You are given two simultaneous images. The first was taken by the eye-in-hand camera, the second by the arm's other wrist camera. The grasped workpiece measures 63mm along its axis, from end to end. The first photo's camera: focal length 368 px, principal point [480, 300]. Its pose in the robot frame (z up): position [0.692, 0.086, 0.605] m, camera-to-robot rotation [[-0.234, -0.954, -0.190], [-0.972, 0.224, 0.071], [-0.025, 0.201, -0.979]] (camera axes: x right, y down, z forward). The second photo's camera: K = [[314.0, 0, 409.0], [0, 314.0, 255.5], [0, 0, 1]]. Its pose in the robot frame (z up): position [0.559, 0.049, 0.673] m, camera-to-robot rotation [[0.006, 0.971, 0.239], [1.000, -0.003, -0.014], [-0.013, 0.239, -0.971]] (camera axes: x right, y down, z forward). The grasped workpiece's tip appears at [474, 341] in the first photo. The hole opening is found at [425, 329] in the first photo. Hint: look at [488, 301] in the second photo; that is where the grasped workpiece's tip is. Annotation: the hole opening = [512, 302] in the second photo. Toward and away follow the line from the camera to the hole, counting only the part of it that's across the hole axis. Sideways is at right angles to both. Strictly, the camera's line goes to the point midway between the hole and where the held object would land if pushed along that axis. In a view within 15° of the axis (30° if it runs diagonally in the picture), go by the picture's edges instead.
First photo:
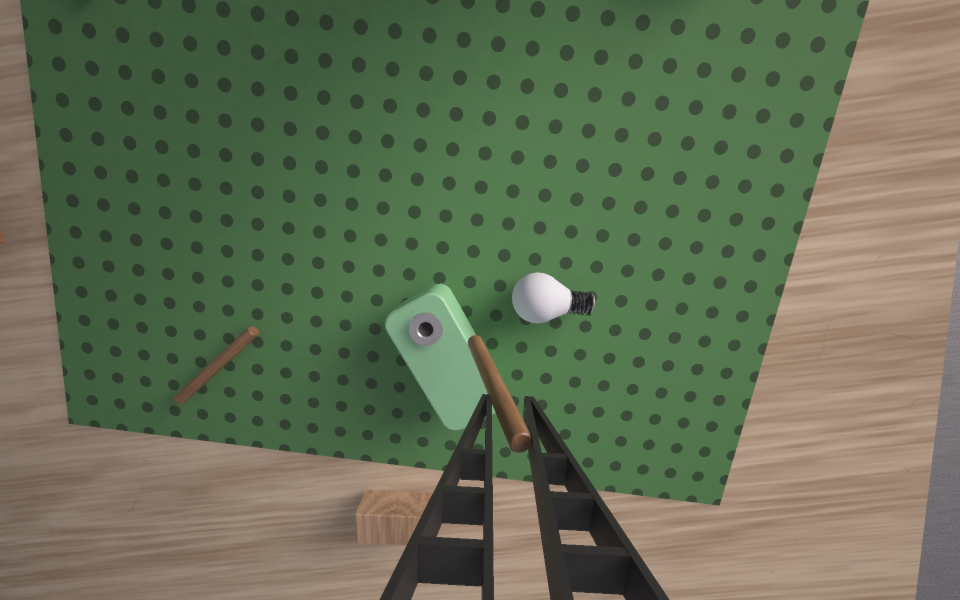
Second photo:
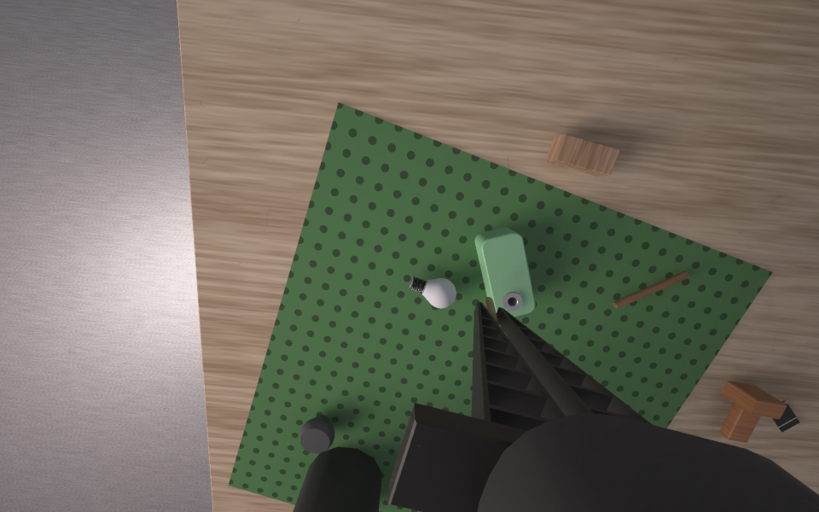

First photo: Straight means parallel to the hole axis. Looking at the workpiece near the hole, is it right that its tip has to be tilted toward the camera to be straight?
No
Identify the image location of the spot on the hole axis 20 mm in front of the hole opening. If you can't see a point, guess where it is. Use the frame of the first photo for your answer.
[417, 343]
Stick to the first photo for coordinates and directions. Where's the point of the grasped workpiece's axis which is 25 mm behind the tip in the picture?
[488, 371]
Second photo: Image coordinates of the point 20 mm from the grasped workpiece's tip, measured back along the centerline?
[489, 307]
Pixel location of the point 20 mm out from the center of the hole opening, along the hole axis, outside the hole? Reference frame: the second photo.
[521, 312]
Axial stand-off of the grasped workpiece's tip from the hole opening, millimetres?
13.9 mm
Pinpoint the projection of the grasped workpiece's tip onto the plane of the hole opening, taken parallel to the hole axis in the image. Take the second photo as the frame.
[484, 294]
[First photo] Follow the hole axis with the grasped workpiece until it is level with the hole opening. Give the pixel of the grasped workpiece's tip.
[475, 332]
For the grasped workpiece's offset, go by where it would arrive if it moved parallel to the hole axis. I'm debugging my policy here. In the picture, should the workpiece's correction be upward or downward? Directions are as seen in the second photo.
Downward
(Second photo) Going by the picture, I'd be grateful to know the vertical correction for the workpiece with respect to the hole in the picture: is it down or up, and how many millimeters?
Down, 6.2 mm
